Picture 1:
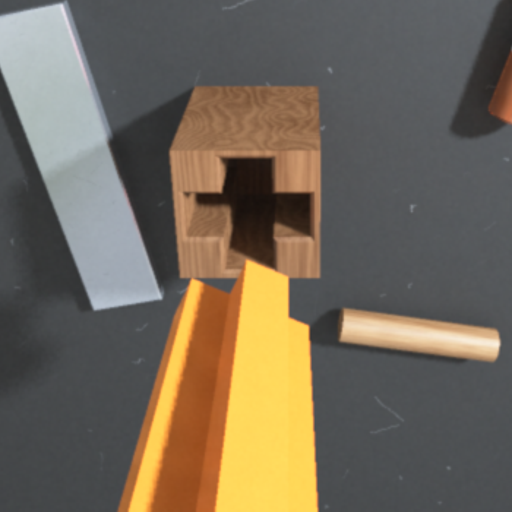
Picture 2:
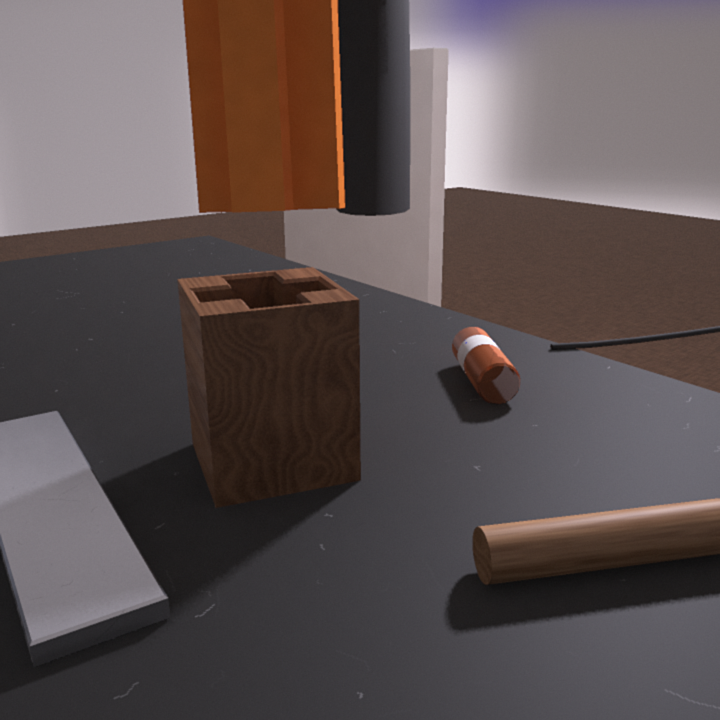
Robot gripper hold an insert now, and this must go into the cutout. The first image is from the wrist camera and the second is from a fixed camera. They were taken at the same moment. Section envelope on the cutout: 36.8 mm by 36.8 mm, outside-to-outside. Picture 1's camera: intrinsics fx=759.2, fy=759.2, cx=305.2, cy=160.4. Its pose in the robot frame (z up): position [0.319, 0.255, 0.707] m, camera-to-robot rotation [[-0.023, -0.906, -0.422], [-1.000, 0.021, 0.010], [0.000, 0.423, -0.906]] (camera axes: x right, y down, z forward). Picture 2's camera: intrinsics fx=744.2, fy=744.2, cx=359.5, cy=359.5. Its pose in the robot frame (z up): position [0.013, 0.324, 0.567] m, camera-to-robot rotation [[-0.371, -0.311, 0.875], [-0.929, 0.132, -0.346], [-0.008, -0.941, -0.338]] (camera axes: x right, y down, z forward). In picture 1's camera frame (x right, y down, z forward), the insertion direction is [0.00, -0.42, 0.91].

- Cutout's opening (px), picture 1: (247, 217)
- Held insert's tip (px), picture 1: (241, 320)
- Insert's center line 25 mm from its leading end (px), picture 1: (235, 373)
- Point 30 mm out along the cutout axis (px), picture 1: (239, 274)
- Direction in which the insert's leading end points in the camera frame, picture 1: [-0.02, -0.30, 0.95]
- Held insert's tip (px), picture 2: (273, 210)
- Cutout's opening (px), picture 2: (263, 288)
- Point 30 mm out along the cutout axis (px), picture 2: (257, 179)
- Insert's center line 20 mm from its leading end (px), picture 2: (268, 125)
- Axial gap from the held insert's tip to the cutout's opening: 24 mm
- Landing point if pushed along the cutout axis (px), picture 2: (278, 305)
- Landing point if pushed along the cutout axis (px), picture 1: (247, 271)

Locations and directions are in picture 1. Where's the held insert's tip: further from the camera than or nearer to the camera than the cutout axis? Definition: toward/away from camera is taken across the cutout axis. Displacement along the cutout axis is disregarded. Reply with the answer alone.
Further

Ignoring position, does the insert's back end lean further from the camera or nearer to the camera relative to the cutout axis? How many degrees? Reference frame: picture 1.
8° nearer

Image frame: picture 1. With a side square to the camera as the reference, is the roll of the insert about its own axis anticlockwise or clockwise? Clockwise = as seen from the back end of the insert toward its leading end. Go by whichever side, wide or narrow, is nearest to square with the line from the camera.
Clockwise

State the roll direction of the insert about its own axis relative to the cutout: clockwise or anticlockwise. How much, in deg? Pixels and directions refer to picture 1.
25° clockwise

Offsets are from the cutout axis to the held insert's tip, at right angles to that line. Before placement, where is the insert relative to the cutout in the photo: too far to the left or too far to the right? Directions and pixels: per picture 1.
It's too far to the right.

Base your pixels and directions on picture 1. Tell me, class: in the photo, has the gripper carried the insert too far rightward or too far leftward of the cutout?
It has carried it too far rightward.
